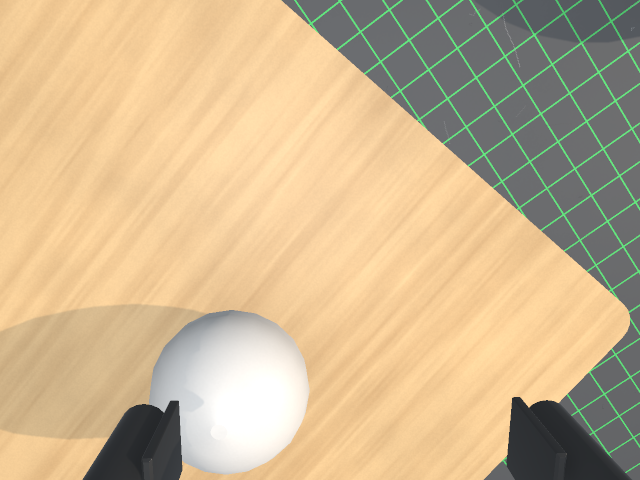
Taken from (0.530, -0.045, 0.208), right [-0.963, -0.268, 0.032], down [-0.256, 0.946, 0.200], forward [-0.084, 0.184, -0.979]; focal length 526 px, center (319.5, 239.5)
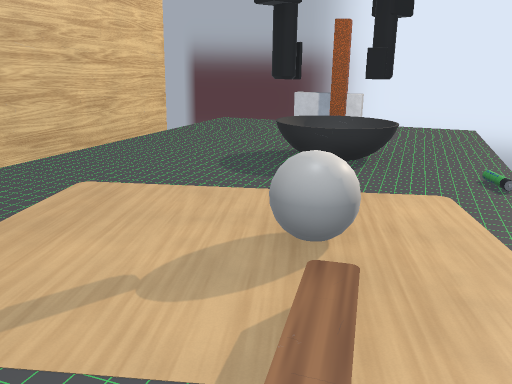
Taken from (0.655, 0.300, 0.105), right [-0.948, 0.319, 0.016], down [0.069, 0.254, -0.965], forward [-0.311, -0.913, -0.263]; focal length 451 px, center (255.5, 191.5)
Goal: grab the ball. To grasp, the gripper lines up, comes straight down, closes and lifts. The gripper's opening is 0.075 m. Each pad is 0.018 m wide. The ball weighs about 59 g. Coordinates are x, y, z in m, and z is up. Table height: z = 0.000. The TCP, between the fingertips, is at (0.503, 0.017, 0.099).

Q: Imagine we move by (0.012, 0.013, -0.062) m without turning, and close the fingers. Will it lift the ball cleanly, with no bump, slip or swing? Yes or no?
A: No

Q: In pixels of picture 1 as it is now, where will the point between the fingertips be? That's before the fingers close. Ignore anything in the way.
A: (289, 358)

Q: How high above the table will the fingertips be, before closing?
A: 0.038 m
